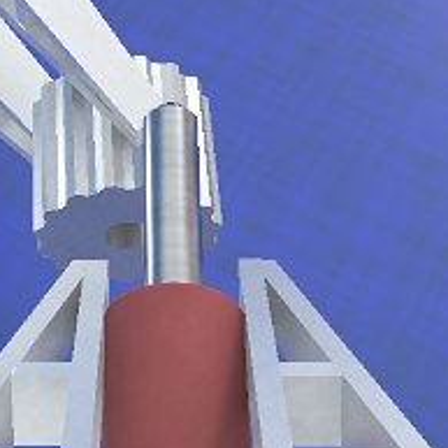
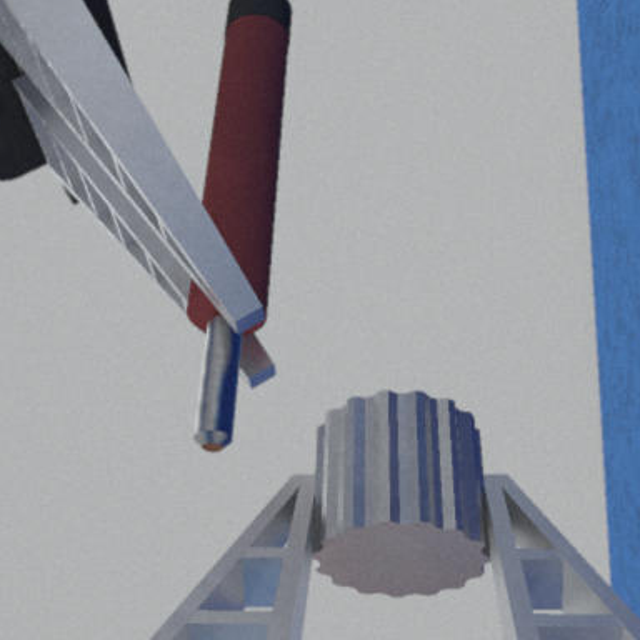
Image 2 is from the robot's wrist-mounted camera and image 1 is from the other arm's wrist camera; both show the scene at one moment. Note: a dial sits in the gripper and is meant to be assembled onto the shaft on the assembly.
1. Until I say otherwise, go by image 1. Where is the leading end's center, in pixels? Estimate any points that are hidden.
(128, 235)
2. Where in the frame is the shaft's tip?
(170, 110)
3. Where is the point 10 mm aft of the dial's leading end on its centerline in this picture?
(123, 161)
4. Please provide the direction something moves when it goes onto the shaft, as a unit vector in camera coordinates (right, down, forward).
[-0.03, 0.75, -0.66]
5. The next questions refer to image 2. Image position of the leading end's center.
(398, 434)
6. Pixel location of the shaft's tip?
(212, 447)
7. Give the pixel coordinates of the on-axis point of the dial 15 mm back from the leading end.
(400, 542)
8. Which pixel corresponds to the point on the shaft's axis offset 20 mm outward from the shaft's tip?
(196, 592)
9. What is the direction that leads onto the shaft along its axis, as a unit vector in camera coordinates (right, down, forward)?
[0.03, -0.78, 0.62]
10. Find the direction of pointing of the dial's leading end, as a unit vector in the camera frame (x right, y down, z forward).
[0.03, -0.74, 0.67]
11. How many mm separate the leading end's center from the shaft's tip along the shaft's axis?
0.8 mm
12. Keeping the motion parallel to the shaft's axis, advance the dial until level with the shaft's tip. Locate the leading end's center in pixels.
(397, 429)
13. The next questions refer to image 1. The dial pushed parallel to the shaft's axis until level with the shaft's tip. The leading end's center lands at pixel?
(128, 242)
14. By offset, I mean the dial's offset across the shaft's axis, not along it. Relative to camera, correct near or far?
Near
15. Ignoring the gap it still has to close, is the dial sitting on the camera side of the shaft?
No
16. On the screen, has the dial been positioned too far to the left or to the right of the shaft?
It has been positioned too far to the left.
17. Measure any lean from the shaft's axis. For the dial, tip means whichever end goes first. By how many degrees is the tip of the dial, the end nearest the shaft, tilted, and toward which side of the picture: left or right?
3° to the right
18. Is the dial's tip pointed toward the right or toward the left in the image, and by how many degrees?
Toward the right, 3°
